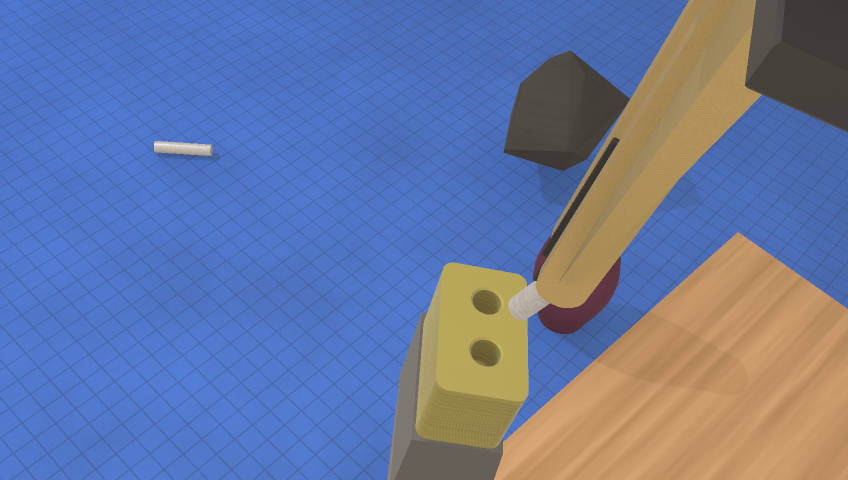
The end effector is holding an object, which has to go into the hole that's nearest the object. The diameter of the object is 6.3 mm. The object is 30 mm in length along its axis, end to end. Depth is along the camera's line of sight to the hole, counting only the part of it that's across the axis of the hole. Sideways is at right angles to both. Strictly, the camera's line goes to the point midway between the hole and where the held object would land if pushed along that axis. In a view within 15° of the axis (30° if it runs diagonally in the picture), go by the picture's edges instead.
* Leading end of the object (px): (519, 308)
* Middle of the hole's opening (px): (486, 351)
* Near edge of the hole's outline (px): (480, 363)
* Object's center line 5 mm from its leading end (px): (530, 300)
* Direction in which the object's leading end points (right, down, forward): [-0.44, 0.44, 0.78]
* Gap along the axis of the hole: 23.1 mm
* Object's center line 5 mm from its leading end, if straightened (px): (525, 296)
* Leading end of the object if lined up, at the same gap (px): (510, 302)
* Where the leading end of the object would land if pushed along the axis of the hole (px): (494, 357)

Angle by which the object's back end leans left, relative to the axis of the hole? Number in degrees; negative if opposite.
-18

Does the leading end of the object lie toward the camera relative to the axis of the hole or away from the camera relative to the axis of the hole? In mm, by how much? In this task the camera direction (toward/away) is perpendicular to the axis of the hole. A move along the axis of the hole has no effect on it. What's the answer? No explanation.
Toward, 0.5 mm

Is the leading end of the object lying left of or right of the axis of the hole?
Right
